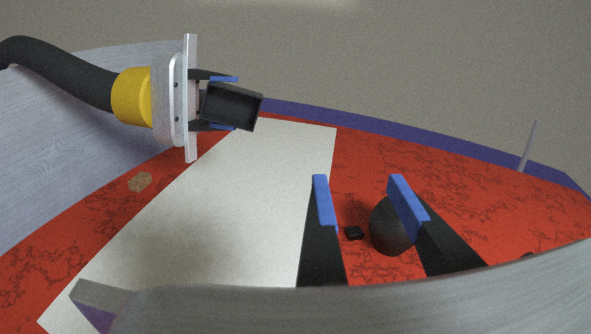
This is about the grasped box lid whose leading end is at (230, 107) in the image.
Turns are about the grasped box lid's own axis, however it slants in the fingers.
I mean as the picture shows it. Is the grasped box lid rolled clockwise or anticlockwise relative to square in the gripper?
Clockwise
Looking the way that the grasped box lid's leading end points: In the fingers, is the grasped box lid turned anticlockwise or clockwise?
Anticlockwise
